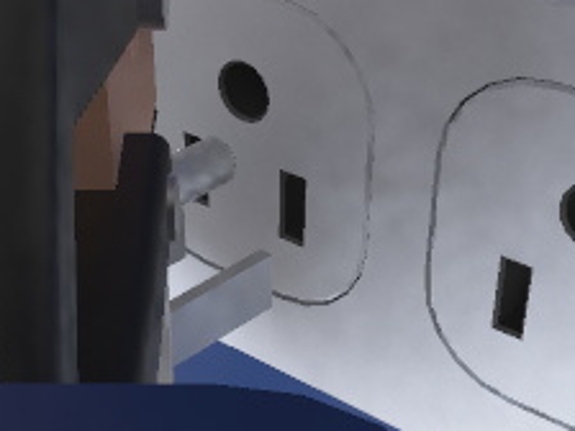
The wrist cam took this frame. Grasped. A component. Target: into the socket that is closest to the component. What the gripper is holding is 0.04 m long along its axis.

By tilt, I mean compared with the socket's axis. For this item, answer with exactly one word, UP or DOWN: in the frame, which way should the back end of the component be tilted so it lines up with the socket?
DOWN
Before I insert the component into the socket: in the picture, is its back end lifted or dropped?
Lifted
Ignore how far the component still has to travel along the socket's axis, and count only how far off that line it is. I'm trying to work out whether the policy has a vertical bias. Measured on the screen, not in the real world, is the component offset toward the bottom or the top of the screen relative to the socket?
Bottom
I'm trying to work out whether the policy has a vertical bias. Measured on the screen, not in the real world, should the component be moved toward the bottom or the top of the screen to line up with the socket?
Top
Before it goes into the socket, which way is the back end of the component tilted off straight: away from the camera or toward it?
The back end is tilted 6° away from the camera.
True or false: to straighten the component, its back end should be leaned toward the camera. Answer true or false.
true
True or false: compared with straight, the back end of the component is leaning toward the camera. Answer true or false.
false
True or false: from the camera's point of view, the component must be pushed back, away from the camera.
False
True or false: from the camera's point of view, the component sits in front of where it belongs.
False
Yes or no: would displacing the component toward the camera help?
Yes
